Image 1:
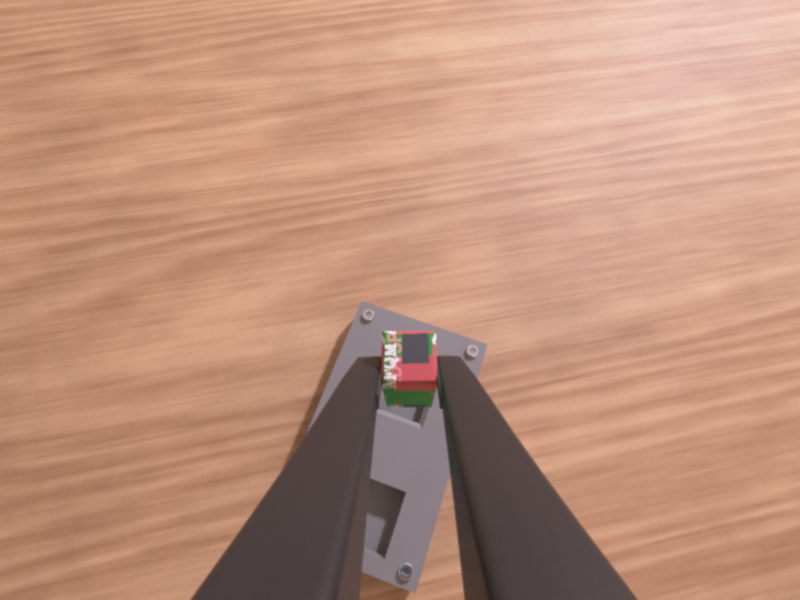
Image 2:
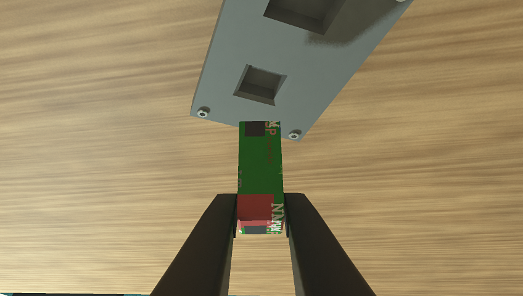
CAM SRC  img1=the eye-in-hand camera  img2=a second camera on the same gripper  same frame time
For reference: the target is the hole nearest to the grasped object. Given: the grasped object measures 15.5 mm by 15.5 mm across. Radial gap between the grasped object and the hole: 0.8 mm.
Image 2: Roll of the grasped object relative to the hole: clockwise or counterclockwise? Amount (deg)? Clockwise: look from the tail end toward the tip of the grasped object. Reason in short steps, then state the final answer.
Across its tip, its midline runs from (242, 131) to (276, 130)
Matched to the hole, that would run from (243, 127) to (275, 133)
So it's rolled about 20° counterclockwise
Final answer: counterclockwise, 20°

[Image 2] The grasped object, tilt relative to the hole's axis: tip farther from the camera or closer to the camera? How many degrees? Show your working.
If it were straight, the grasped object would be seen about 54° from end-on
It's seen about 56° from end-on
Its tail end leans 56 - 54 = 2° farther from the camera, so its tip points closer to the camera
Final answer: closer, 2°

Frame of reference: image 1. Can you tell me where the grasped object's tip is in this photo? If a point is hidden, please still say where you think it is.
(409, 386)

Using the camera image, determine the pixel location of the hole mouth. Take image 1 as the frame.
(406, 395)

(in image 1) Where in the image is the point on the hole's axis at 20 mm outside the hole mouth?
(409, 386)

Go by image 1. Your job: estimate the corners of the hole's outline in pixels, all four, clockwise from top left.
(393, 369), (432, 383), (419, 423), (379, 408)

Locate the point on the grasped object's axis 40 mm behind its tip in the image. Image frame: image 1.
(408, 356)

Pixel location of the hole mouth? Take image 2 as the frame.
(261, 86)

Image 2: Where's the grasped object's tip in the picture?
(259, 130)

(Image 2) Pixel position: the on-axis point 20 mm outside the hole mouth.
(259, 123)

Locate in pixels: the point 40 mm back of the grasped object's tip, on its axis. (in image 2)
(260, 227)

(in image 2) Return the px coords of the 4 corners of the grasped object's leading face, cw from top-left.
(242, 121), (277, 120), (276, 139), (243, 140)

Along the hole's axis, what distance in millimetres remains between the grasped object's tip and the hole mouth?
24.1 mm

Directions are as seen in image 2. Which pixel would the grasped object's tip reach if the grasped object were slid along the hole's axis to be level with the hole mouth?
(262, 85)

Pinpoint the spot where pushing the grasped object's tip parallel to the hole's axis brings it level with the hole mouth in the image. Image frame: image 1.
(405, 397)

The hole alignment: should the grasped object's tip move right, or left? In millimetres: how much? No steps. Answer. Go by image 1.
right, 0.2 mm

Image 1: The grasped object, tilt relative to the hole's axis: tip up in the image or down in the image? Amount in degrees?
down, 1°
